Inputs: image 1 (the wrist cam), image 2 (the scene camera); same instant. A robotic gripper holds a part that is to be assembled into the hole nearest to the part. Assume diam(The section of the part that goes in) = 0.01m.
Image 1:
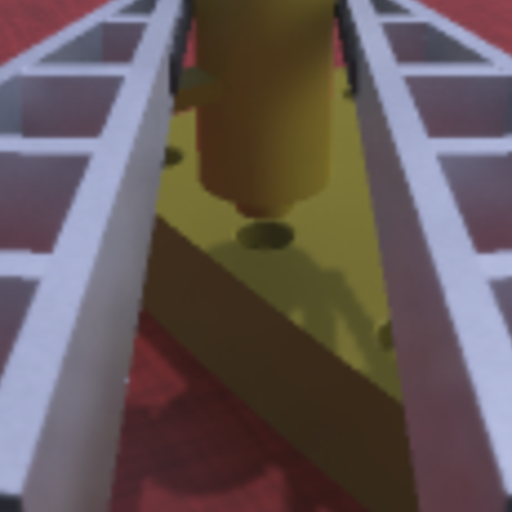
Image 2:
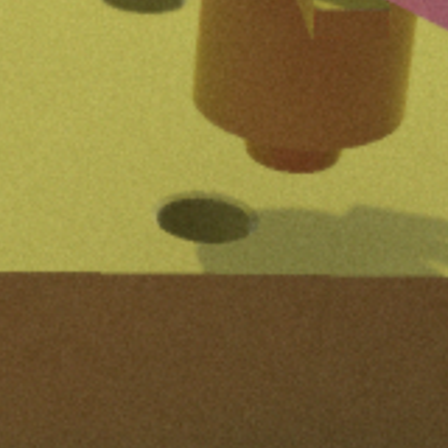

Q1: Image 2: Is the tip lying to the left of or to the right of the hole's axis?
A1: right
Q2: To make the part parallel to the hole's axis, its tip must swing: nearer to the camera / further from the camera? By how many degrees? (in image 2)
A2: 0.0 degrees
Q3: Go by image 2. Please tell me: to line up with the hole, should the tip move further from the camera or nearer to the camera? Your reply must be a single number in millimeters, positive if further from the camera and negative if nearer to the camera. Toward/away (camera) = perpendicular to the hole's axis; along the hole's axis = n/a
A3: 4.0
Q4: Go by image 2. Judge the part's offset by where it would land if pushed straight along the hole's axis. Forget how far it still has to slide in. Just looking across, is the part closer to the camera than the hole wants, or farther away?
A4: closer
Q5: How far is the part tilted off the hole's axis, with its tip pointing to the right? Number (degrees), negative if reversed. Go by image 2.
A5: 0.0
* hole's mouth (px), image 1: (264, 233)
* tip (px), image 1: (264, 205)
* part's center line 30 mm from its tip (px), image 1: (264, 35)
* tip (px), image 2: (292, 151)
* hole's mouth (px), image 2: (204, 216)
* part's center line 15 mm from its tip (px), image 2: (306, 23)
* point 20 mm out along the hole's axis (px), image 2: (220, 52)
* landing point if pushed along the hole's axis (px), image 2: (282, 243)
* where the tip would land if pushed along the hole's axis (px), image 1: (264, 261)
